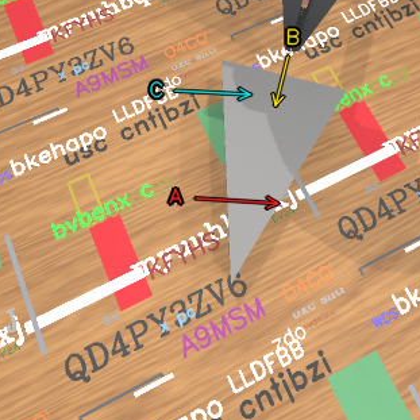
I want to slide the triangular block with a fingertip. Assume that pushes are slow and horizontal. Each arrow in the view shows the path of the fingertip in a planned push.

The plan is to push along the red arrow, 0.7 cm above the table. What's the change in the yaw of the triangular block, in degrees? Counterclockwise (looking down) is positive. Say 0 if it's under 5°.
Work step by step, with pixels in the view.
The push goes from (195, 198) to (277, 203).
In the view, it goes mostly right.
The center of mass is at (263, 150). Projected to the push's height, it's at (260, 157).
The push's line passes below the center of mass.
Pushing right, below the center of mass, turns it counterclockwise.
Answer: 43
